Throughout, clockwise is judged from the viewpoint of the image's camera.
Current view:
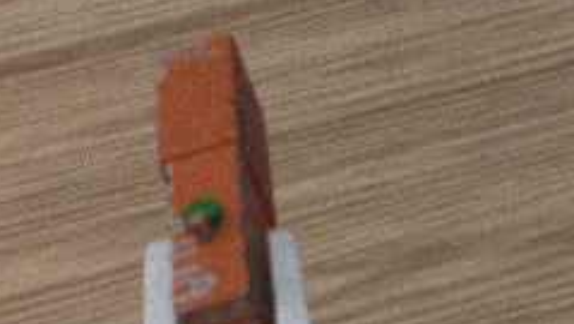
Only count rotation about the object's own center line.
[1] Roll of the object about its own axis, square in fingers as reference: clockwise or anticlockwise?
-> Anticlockwise
